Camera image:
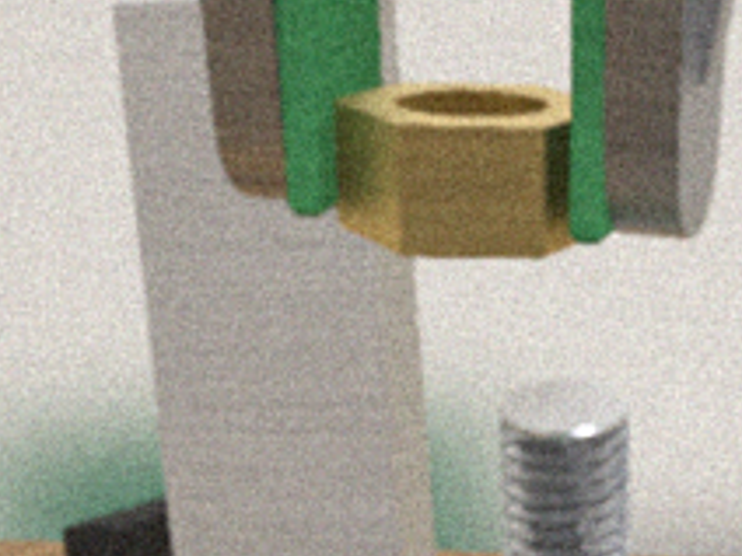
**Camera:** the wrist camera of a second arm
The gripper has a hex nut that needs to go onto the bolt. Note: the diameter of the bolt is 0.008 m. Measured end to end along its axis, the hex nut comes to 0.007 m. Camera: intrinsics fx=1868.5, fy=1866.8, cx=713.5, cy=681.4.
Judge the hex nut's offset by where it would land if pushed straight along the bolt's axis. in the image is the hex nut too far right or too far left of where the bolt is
too far left
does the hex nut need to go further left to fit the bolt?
no
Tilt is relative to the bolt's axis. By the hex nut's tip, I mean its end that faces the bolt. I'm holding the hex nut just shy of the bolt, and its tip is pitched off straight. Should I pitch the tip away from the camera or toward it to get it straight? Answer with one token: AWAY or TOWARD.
AWAY
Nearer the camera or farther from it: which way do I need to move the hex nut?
Farther from it.
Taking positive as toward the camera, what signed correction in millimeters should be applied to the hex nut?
-1.1 mm
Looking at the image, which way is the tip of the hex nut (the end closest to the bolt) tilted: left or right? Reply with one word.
left
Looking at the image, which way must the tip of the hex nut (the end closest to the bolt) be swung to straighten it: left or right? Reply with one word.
right
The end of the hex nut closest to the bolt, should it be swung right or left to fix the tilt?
It should be swung right.
